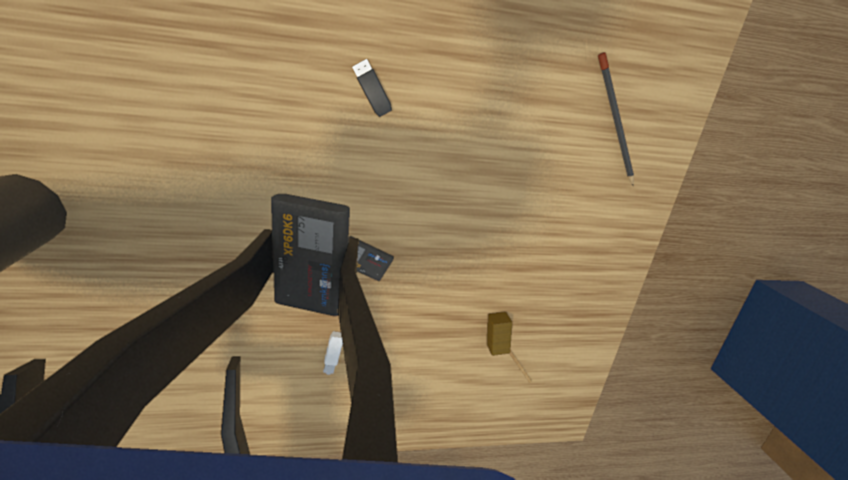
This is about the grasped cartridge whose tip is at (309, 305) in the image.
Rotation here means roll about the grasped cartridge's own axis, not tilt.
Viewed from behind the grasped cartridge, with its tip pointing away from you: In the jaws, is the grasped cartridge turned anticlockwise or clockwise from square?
Clockwise
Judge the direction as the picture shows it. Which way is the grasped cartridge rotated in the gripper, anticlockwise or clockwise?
Clockwise
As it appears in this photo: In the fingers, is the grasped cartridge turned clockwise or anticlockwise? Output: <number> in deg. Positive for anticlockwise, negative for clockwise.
-11.7
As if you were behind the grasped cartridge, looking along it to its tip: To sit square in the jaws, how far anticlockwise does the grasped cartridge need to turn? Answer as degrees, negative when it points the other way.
11.7
